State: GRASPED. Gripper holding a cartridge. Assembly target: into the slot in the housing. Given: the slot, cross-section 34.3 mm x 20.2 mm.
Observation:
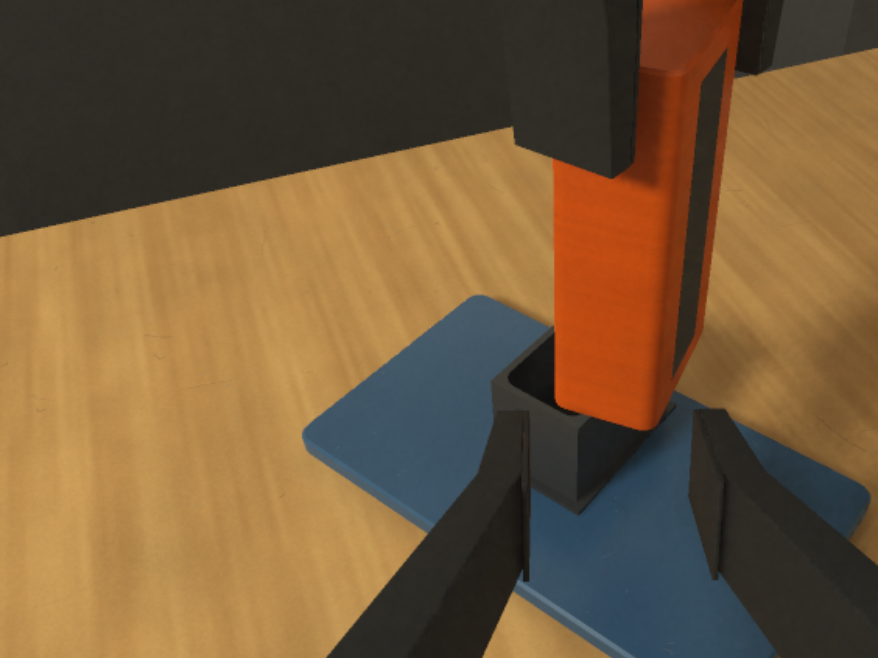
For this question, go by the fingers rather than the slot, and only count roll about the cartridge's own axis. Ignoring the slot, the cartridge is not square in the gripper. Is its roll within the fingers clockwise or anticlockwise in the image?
Anticlockwise

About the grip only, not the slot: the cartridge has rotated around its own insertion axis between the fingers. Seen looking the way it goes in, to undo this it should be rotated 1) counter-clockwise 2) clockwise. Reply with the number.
2

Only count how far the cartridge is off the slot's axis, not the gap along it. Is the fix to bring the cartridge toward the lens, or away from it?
Away from the lens, 23.1 mm.

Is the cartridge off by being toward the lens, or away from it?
Toward the lens, 23.1 mm.

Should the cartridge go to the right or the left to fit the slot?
It should go to the left.

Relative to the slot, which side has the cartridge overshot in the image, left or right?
Right

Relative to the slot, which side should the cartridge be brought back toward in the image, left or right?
Left

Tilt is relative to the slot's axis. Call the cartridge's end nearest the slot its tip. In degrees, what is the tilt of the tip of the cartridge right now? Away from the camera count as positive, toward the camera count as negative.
-3°

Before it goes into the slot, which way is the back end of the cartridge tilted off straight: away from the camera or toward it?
The back end is tilted 3° away from the camera.

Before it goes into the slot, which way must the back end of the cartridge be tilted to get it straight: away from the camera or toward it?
The back end must be tilted 3° toward the camera.

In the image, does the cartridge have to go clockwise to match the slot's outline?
Yes.
